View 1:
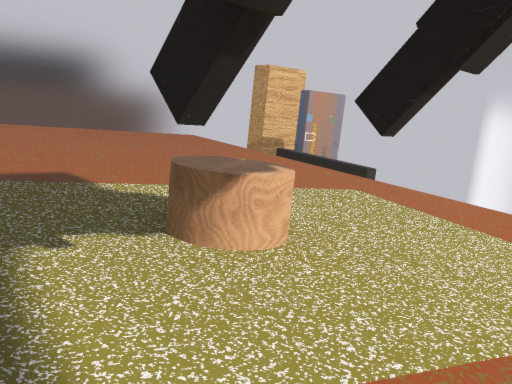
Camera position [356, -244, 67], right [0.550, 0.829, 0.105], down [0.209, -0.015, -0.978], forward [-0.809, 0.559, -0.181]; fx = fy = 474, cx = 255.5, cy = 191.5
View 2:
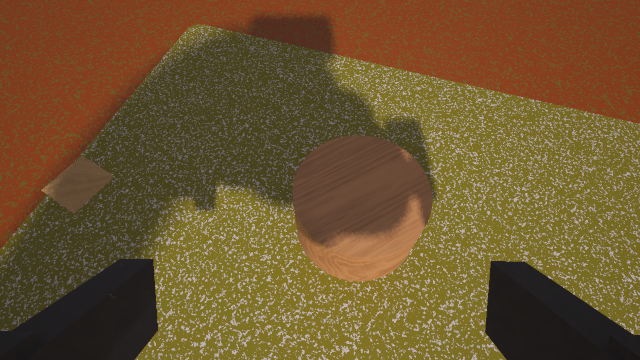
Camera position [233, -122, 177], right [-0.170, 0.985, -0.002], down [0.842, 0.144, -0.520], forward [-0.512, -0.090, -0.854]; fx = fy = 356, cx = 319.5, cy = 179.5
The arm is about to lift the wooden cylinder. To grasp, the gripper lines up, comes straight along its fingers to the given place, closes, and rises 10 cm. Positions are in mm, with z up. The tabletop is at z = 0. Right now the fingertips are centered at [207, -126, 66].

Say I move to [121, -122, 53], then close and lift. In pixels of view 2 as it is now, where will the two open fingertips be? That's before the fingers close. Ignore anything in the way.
[252, 115] and [473, 116]

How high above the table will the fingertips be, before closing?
53 mm

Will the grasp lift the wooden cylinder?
No.

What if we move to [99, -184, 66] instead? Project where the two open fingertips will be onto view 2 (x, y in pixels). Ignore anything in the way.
[133, 45] and [345, 45]

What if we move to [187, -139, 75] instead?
[132, 217] and [452, 218]
